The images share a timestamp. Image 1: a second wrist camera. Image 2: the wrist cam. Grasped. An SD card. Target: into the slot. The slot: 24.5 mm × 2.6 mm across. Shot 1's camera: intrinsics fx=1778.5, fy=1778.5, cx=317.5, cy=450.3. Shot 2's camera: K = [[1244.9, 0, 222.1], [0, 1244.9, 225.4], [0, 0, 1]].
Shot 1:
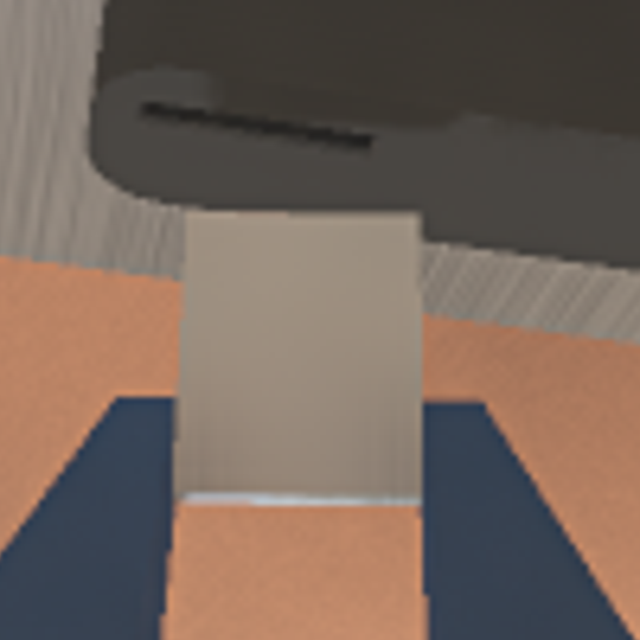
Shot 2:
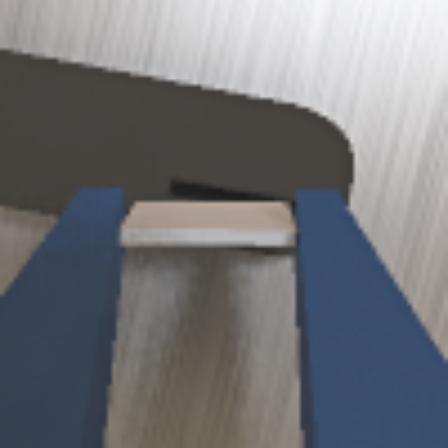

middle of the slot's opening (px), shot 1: (258, 129)
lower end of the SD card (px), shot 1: (303, 217)
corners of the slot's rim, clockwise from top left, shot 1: (144, 104), (374, 139), (369, 153), (142, 119)
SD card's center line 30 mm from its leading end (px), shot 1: (297, 482)
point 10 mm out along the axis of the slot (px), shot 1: (252, 208)
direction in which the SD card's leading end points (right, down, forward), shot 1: [0.01, -0.91, 0.42]
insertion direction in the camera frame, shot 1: [0.06, -0.90, 0.43]
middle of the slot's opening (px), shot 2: (242, 200)
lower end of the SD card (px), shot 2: (212, 208)
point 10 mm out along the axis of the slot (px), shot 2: (245, 208)
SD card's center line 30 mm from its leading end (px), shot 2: (208, 235)
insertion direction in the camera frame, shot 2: [-0.03, -0.14, 0.99]
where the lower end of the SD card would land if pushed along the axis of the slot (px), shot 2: (210, 199)
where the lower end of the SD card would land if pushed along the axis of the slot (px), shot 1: (309, 132)

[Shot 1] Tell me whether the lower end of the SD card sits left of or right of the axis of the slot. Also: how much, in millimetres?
right, 5.4 mm

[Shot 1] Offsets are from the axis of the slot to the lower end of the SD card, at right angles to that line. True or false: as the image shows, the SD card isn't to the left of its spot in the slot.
True

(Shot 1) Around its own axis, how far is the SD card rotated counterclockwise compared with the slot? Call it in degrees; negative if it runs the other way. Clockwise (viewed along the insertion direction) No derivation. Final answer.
10.0

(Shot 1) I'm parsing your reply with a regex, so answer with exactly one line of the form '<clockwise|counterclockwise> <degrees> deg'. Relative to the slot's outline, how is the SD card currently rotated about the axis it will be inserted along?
counterclockwise 10.0 deg

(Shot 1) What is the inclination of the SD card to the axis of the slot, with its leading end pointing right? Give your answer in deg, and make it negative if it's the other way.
-2.4

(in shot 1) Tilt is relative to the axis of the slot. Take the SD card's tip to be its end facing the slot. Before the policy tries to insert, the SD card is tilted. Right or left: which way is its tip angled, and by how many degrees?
Left, 2.4 degrees

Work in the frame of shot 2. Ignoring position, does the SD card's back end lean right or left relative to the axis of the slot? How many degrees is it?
left, 2.4 deg

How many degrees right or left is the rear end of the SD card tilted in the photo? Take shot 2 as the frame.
2.4° left.
